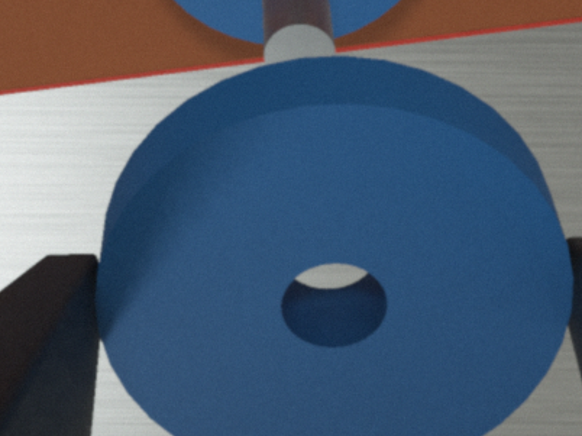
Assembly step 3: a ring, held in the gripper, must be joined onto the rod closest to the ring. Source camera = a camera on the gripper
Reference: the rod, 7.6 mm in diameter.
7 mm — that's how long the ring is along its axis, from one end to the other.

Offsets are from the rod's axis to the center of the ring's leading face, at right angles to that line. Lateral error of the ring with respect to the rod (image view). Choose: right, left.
Right
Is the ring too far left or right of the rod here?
right
